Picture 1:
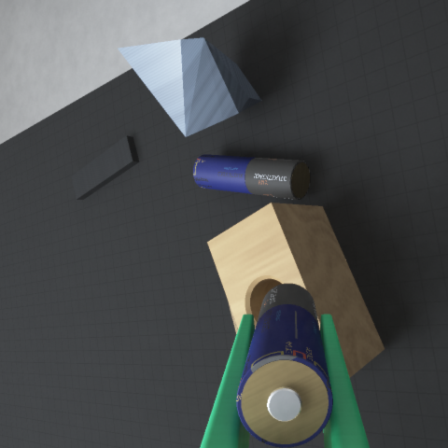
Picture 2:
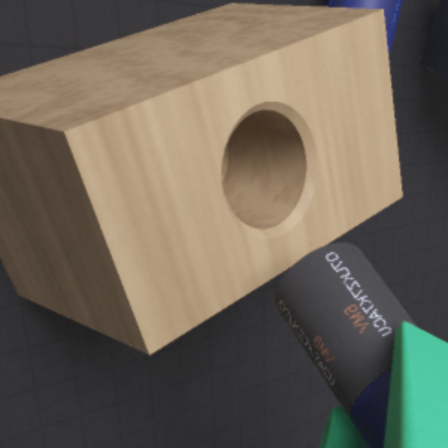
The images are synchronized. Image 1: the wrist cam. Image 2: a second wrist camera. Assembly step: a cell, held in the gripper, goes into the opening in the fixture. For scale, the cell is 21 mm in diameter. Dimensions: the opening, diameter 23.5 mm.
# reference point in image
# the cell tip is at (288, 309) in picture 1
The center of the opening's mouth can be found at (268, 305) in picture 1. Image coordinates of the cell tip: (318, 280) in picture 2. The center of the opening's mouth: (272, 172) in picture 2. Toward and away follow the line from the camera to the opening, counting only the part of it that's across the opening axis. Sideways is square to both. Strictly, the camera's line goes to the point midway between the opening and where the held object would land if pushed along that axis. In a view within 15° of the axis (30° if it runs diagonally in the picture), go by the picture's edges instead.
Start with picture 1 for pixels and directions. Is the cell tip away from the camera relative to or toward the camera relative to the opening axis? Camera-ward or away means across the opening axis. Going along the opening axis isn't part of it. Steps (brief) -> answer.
Picture 1: tip at (288, 309), opening at (268, 305)
Picture 2: tip at (318, 280), opening at (272, 172)
Let g be the gap along the axis, d the offset away from picture 1's camera, and s the offset downward in picture 1
s ≈ 4.0 mm
In picture 1 it looks -6.9 mm out along the axis: 0.6 g + 0.8 d - 0.01 s = -6.9
In picture 2 it looks 12.4 mm out along the axis: 0.69 g - 0.29 d - 0.66 s = 12.4
Solving: g = 13.8 mm, d = -18.9 mm
=> toward
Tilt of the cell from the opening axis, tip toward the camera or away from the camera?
away
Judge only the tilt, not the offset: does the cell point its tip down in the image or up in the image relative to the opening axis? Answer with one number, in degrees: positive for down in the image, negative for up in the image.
-15
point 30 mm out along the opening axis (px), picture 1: (223, 319)
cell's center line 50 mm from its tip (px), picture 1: (286, 363)
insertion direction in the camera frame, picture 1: [0.52, 0.00, 0.85]
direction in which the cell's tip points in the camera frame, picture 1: [0.00, -0.08, 1.00]
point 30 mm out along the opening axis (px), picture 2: (386, 196)
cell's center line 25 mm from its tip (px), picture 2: (382, 371)
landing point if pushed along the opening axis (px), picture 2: (272, 265)
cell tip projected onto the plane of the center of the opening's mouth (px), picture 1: (306, 303)
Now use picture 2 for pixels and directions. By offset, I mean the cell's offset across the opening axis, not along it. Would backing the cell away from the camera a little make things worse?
Yes
